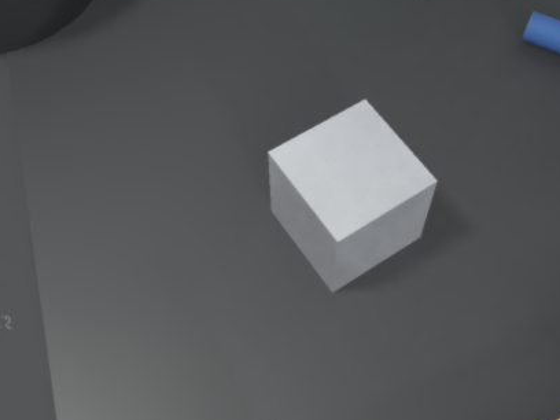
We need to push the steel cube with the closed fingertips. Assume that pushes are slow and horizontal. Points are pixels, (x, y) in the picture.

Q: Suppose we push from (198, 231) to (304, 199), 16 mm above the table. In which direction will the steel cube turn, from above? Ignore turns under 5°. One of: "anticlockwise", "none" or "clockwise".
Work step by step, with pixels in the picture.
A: In the picture, it goes mostly right.
The center of mass is at (348, 197). Projected to the push's height, it's at (347, 207).
The push's line passes above the center of mass.
Pushing right, above the center of mass, turns it clockwise.
Answer: clockwise
